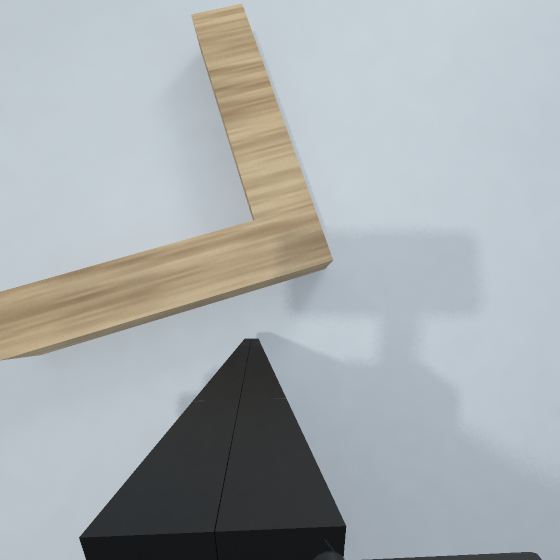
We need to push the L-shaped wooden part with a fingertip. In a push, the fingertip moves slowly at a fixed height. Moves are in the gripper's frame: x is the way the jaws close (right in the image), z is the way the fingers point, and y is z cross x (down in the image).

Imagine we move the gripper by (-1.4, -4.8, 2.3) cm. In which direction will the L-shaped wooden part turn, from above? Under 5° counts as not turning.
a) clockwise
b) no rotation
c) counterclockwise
b

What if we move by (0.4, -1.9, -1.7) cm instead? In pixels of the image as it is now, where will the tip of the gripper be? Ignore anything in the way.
(258, 331)

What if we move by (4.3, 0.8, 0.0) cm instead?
(347, 364)
